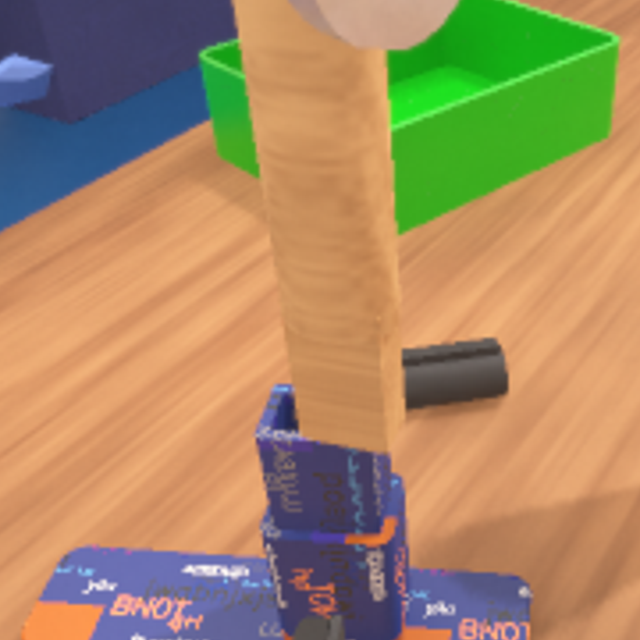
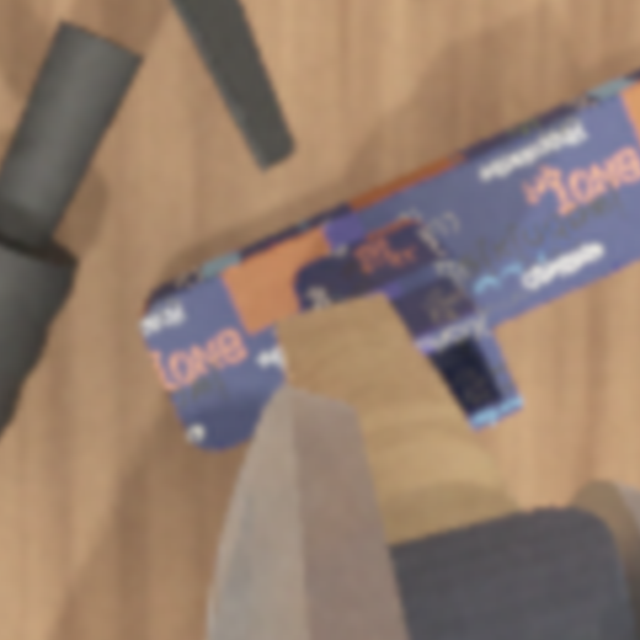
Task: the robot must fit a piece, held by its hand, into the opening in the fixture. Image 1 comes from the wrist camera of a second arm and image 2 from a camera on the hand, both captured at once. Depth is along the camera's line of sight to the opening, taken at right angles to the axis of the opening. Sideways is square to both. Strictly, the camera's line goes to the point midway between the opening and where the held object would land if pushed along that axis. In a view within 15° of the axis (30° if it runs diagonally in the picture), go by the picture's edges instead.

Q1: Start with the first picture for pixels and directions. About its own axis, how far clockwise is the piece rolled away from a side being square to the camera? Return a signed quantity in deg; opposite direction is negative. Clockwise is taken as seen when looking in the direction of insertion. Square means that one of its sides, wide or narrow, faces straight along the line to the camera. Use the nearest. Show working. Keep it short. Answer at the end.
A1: Across its tip, its midline runs from (313, 422) to (394, 437)
Square to the camera, that would run from (310, 434) to (397, 425)
So it's rolled about 25° clockwise
Answer: +25
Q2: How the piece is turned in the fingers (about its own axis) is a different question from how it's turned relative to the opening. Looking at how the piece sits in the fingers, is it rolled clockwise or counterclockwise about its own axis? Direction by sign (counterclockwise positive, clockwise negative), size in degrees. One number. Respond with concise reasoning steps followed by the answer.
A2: Across its tip, its midline runs from (313, 422) to (394, 437)
Square in the fingers, that would run from (327, 409) to (381, 450)
So it's rolled about 31° counterclockwise
Answer: +31
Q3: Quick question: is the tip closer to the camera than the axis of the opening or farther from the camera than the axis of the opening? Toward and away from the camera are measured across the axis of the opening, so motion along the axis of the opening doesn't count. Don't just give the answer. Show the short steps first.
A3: The first picture: tip at (353, 429), opening at (321, 413)
The second picture: tip at (334, 337), opening at (435, 391)
Let g be the gap along the axis, d the offset away from the first picture's camera, and s the offset to the right in the first picture
s ≈ 4.2 mm
In the first picture it looks -2.7 mm out along the axis: 0.77 g + 0.64 d - 0.01 s = -2.7
In the second picture it looks -10.5 mm out along the axis: 0.34 g + 0.93 d + 0.13 s = -10.5
Solving: g = 9.2 mm, d = -15.2 mm
Answer: Closer
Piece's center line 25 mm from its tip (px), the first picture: (337, 271)
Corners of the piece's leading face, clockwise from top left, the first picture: (323, 406), (403, 421), (386, 454), (303, 438)
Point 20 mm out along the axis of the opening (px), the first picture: (307, 304)
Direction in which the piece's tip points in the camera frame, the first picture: [-0.02, 0.75, 0.66]
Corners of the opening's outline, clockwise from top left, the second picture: (365, 381), (475, 331), (504, 400), (396, 450)
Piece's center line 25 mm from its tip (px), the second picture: (366, 407)
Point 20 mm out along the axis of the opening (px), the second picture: (470, 448)
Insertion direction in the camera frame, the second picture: [-0.09, -0.07, 0.99]
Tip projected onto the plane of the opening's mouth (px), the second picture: (325, 316)
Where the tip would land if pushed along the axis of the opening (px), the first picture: (359, 478)
